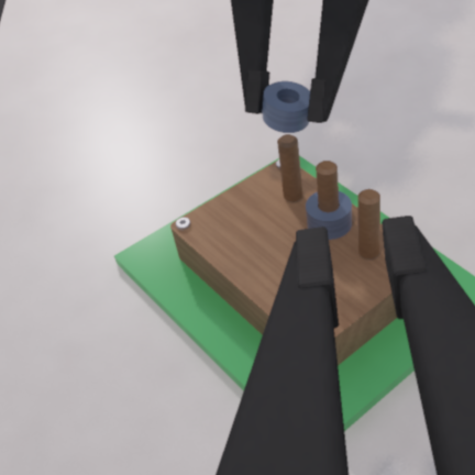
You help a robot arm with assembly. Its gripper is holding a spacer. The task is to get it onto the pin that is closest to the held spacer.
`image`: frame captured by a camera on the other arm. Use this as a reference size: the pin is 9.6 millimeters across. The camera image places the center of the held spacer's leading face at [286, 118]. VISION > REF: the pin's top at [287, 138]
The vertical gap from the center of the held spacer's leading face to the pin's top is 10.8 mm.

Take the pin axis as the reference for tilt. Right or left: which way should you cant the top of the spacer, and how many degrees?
Left, 9 degrees
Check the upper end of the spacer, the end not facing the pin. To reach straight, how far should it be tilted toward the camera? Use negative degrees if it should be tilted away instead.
-3°
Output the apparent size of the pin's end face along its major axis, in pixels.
15
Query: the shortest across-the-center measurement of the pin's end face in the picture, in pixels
9
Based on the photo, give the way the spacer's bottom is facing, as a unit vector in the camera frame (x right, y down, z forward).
[-0.15, 0.66, 0.74]
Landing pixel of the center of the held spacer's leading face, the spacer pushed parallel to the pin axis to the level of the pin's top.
[287, 137]
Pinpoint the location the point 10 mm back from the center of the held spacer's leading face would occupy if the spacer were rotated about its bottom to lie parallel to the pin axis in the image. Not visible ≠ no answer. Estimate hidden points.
[284, 99]
